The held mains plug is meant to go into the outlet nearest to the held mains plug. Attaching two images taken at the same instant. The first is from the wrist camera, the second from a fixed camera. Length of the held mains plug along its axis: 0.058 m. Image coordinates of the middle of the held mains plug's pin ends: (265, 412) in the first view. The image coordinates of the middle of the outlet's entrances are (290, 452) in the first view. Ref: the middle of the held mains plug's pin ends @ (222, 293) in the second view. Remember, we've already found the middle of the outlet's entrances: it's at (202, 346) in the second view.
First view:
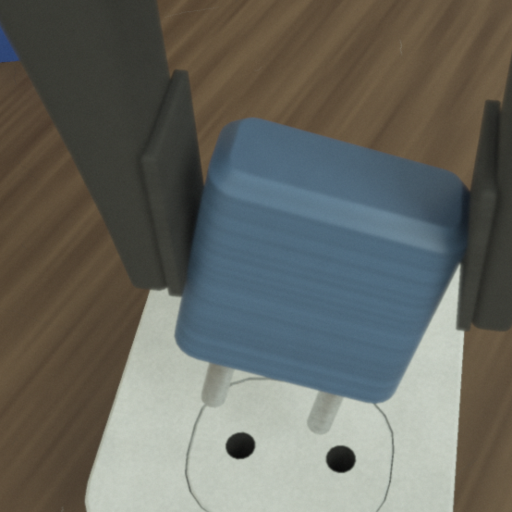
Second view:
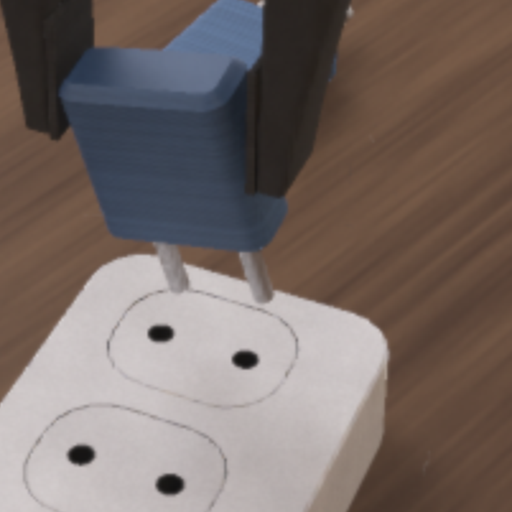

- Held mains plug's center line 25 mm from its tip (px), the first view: (296, 324)
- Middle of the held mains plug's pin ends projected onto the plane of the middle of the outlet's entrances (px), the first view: (269, 453)
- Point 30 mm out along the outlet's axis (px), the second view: (203, 234)
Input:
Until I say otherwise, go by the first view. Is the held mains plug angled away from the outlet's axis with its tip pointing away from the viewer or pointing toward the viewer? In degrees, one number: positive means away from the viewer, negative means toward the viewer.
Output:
-3
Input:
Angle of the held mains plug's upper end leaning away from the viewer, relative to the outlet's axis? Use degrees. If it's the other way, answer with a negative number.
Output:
3
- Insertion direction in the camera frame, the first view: [0.00, 0.65, 0.76]
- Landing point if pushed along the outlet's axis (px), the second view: (221, 349)
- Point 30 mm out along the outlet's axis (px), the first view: (285, 365)
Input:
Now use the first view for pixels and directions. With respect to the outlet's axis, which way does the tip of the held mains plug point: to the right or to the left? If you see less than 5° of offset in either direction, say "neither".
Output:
Left
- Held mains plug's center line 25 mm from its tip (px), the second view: (191, 200)
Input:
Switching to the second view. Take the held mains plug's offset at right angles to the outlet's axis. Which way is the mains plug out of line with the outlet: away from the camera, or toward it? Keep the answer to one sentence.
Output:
It is out of line toward the camera.
